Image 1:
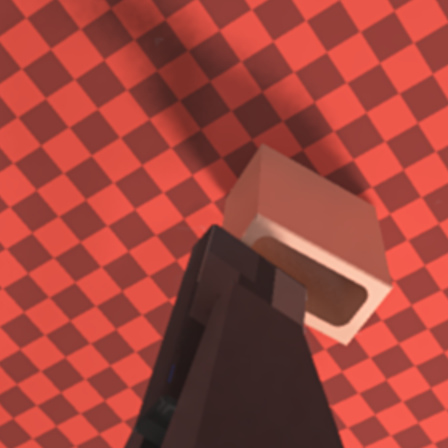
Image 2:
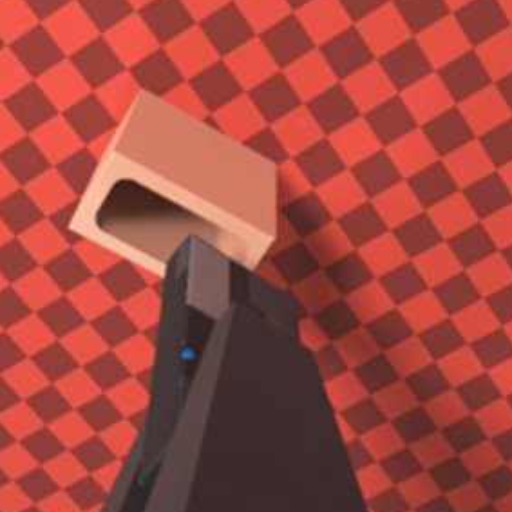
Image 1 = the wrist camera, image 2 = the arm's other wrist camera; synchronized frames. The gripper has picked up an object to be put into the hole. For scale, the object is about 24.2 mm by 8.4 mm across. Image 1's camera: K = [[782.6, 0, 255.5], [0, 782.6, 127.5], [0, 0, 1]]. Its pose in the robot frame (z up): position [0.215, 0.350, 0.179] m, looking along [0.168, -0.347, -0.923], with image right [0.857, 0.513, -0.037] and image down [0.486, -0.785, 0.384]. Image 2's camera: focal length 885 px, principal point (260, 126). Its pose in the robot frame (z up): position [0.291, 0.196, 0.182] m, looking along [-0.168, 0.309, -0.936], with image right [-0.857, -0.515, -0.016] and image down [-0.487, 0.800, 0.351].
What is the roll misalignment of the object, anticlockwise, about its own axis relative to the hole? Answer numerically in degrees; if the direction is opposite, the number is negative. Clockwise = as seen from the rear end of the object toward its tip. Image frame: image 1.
-6

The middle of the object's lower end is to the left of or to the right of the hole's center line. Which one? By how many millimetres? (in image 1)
Left, 11.3 mm

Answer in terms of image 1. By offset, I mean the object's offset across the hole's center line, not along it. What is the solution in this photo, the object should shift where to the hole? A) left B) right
B

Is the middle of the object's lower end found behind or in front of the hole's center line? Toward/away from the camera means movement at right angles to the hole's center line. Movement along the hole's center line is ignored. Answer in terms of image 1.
In front

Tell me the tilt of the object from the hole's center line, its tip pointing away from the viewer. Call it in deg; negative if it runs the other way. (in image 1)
2

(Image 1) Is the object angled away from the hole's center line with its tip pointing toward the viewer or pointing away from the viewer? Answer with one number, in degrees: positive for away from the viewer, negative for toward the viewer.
2

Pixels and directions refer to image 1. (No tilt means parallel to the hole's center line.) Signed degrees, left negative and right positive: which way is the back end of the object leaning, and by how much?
-3°
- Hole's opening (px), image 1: (303, 282)
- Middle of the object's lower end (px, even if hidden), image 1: (249, 268)
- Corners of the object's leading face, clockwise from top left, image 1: (214, 223), (305, 287), (283, 311), (193, 248)
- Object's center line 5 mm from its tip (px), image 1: (247, 281)
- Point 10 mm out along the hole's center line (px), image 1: (304, 310)
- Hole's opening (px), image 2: (171, 234)
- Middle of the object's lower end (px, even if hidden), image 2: (231, 281)
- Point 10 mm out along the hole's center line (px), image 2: (165, 261)
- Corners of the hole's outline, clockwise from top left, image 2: (119, 172), (254, 244), (220, 293), (88, 224)
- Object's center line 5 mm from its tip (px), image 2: (231, 297)
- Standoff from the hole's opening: 5.3 mm
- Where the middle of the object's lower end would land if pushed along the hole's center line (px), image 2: (233, 267)
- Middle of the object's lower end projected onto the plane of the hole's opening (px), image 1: (250, 254)

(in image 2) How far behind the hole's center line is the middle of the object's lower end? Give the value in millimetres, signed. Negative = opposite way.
4.8
